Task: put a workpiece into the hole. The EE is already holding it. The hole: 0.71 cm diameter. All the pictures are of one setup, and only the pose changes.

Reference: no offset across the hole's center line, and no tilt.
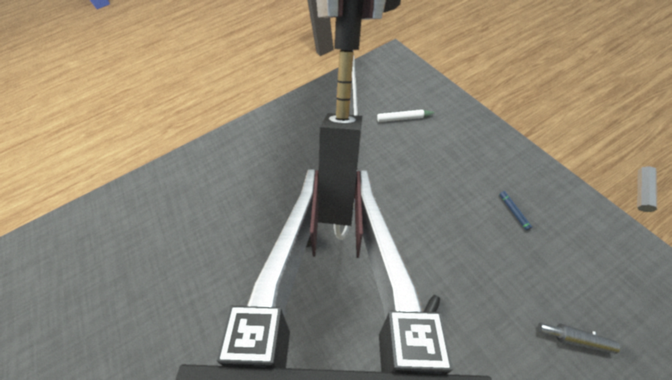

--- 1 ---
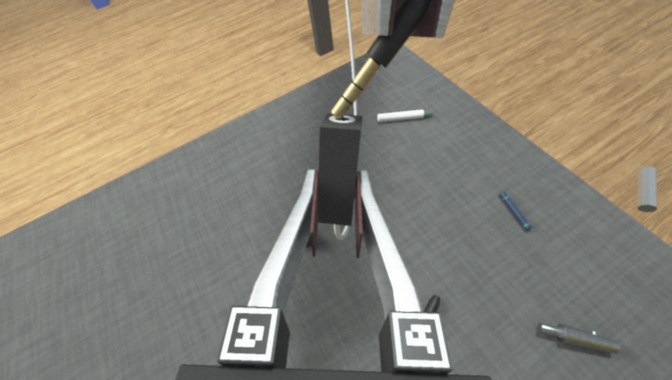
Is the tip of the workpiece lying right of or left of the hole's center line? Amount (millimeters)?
Left, 3.4 mm
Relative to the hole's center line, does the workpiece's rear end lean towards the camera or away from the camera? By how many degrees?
Away, 2 degrees
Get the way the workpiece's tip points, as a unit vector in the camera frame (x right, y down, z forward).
[-0.58, 0.71, 0.39]

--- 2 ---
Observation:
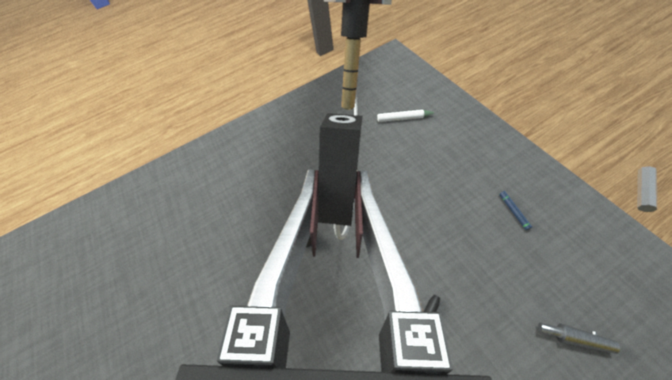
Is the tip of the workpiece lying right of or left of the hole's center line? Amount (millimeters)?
Right, 2.4 mm
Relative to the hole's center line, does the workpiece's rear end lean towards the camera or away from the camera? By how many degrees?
Towards, 4 degrees
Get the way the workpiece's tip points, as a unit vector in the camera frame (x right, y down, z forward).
[-0.04, 0.83, 0.55]

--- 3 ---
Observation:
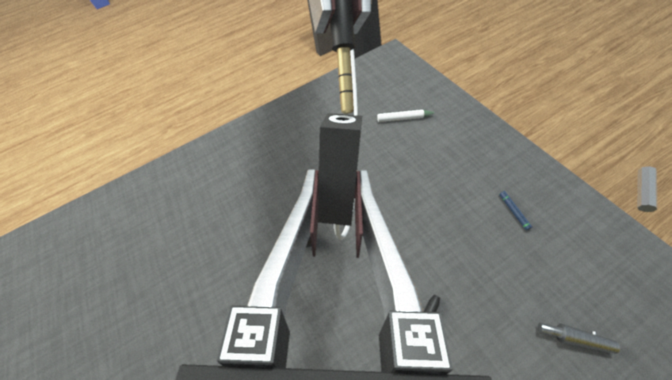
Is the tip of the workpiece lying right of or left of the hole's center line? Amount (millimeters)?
Right, 2.4 mm
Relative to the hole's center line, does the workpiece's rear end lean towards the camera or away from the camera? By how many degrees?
Away, 24 degrees
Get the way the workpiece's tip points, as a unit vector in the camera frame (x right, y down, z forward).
[0.07, 0.99, 0.09]

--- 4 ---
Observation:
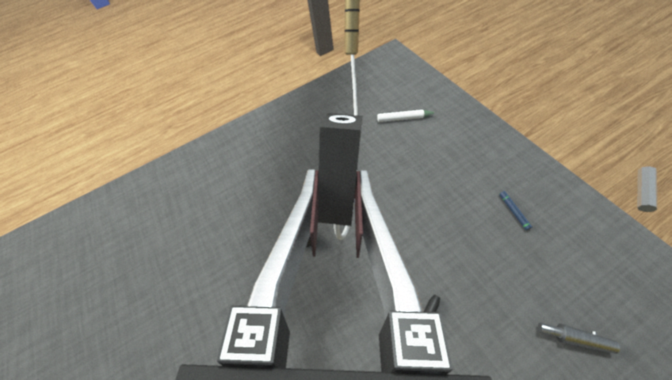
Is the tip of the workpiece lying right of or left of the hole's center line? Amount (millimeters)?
Right, 2.1 mm
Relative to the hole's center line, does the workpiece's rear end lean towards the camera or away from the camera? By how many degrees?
Away, 1 degree
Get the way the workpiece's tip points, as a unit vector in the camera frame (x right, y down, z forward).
[0.01, 0.88, 0.47]
